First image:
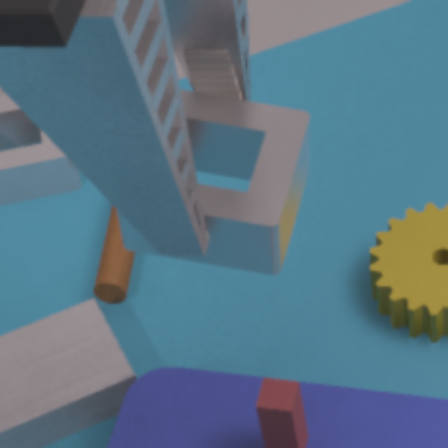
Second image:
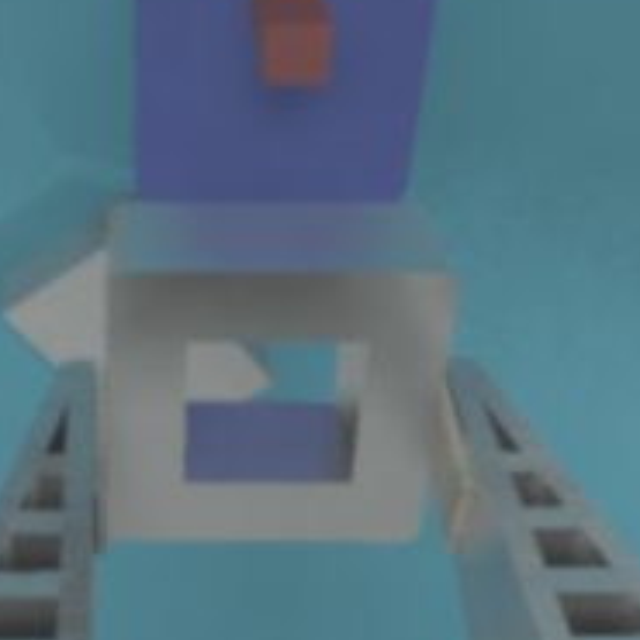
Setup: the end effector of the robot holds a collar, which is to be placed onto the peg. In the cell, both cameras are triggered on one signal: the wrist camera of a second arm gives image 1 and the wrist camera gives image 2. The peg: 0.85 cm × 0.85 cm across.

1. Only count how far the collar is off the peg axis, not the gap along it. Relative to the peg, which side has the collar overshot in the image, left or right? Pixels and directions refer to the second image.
Left

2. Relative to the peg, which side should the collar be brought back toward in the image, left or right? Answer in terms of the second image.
Right

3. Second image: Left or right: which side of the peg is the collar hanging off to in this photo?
left

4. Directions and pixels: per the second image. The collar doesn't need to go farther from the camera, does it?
No, it doesn't.

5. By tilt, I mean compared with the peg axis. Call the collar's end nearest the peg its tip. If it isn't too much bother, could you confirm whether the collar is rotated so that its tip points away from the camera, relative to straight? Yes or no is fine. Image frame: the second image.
Yes

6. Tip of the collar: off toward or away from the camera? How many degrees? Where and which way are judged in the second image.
Away, 5.4°

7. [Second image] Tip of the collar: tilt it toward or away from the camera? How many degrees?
Toward, 5.4°
